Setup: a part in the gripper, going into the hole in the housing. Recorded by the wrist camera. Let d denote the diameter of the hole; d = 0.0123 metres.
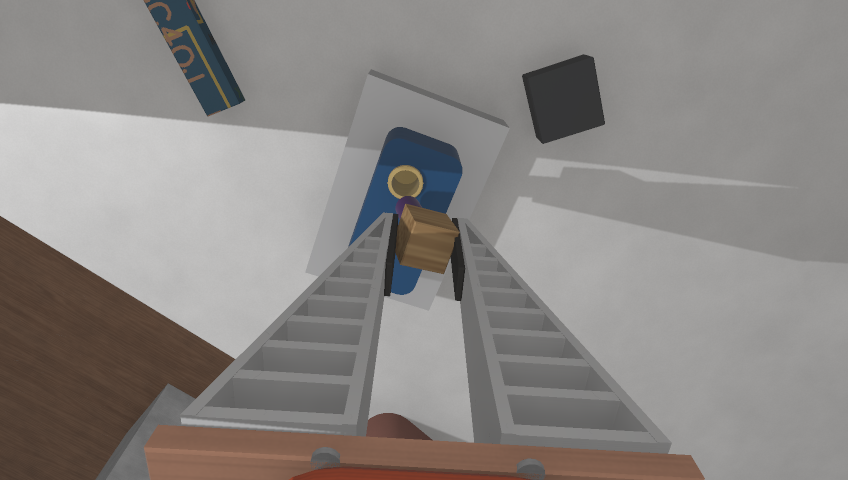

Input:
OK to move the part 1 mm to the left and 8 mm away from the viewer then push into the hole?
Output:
Not yet. That move goes the wrong way. Swing the part's back end 11 deg to the left and 2 deg away from the viewer, pivoting on its tip. Shift the part 1 mm to the left and 8 mm toward the viewer. Then push it straight in.
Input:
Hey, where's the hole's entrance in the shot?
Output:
[405, 183]
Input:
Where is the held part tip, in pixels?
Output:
[407, 206]
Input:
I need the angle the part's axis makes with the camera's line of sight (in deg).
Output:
22 deg
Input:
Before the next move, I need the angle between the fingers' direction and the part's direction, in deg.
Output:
12 deg
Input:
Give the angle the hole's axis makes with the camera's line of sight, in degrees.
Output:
19 deg
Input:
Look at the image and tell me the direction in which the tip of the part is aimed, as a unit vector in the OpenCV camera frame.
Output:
[-0.21, -0.38, 0.90]
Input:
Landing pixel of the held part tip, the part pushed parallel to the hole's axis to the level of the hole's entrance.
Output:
[407, 201]
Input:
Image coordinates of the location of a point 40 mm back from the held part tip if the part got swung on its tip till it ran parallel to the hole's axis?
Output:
[405, 245]
